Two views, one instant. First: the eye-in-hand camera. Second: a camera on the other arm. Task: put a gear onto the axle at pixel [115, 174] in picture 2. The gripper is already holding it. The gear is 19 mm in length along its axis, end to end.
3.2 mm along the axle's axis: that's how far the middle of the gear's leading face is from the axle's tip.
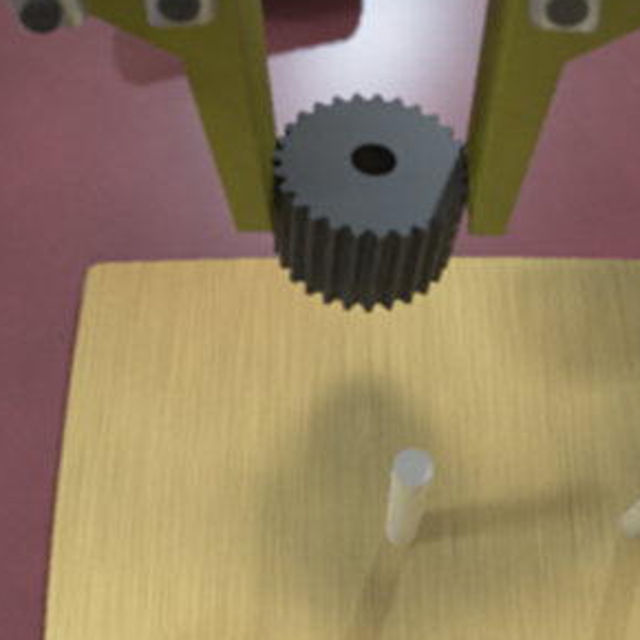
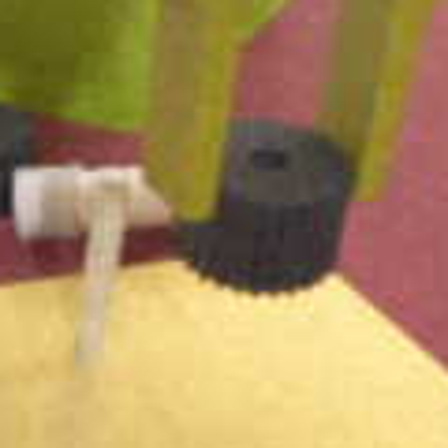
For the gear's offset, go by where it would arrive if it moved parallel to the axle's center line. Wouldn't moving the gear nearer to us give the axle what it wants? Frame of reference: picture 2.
No
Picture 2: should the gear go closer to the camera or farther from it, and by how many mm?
farther from the camera, 27.5 mm
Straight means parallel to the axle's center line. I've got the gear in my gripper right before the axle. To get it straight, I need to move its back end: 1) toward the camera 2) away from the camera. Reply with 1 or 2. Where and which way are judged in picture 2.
2
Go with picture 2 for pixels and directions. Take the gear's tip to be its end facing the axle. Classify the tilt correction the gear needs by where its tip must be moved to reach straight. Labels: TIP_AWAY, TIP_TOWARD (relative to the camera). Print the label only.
TIP_TOWARD
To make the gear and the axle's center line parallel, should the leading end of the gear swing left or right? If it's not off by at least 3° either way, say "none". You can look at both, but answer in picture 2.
none
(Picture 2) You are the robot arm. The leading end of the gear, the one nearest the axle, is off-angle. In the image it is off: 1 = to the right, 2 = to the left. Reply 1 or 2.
1
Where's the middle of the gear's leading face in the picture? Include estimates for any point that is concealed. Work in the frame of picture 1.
(362, 238)
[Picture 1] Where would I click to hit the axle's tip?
(412, 467)
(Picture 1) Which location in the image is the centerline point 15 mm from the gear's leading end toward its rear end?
(371, 175)
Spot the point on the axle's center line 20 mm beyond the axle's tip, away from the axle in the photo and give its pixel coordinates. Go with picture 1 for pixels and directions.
(421, 417)
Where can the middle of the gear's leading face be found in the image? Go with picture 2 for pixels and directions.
(254, 249)
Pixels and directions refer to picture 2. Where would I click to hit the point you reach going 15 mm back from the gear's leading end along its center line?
(266, 177)
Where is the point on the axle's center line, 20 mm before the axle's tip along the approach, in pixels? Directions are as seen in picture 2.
(130, 76)
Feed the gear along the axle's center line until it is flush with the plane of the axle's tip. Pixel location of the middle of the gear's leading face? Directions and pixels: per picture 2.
(251, 265)
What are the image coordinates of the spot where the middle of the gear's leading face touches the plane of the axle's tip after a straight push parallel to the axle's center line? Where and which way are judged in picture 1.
(362, 248)
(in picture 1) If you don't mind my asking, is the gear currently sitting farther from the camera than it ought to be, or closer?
farther
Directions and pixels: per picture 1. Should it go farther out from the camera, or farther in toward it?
Farther in toward the camera, 37.3 mm.
